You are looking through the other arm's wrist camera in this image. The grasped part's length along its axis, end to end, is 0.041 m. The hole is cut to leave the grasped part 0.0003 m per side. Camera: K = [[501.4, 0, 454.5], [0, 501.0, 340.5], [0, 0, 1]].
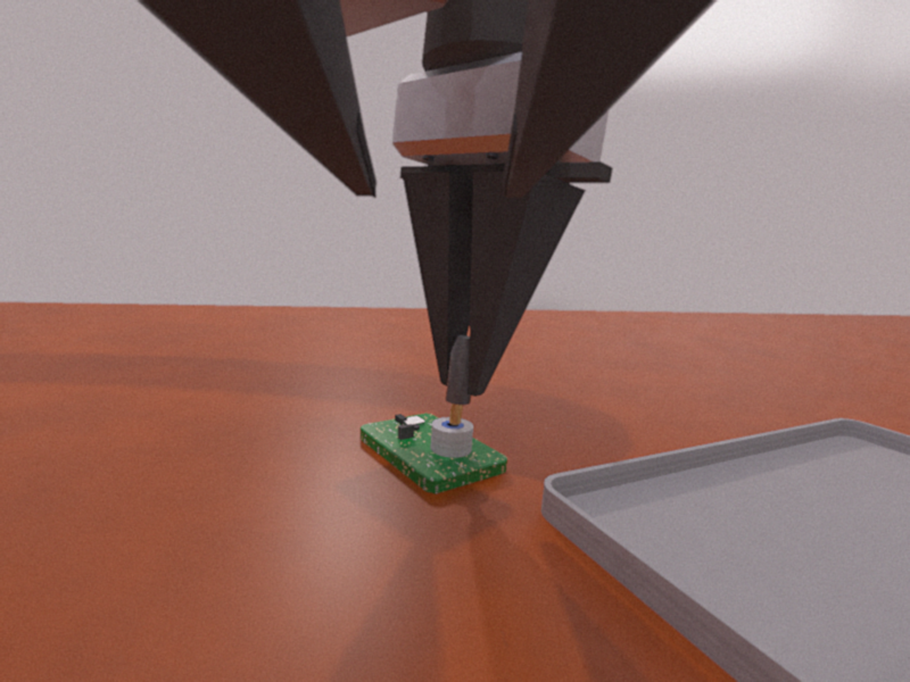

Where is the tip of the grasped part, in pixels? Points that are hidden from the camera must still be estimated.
[454, 423]
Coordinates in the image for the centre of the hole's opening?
[452, 424]
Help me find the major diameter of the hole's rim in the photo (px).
13
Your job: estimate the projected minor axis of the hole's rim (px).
5
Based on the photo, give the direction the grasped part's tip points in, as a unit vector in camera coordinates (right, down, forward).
[-0.13, 0.98, 0.17]
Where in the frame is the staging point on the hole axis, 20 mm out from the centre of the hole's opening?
[455, 383]
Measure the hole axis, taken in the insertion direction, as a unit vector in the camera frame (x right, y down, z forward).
[-0.07, 0.98, 0.20]
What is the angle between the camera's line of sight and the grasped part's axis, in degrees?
71
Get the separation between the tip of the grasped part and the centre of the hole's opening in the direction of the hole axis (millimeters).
1.9
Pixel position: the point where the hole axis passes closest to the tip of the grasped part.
[453, 420]
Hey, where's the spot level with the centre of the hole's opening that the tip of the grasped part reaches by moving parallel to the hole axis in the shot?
[454, 427]
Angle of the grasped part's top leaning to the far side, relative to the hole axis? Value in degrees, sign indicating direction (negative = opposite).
+2
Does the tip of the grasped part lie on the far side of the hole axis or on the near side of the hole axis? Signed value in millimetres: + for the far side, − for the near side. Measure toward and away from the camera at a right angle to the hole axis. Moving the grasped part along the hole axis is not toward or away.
-3.5
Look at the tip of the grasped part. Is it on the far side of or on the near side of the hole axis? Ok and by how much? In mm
3.5 mm to the near side
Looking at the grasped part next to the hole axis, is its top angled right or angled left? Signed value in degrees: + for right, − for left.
+3
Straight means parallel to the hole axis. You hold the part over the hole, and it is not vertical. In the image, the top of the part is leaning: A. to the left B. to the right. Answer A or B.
B
